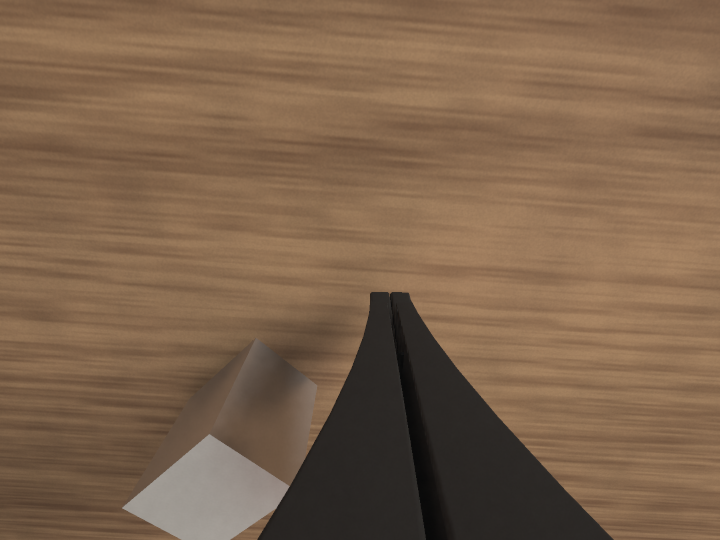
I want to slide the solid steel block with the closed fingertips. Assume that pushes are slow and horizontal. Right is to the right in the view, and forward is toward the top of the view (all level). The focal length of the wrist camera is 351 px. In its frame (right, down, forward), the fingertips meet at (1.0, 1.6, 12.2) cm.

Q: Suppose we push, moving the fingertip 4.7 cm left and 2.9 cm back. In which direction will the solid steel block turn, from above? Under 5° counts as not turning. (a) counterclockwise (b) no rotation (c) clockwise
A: a
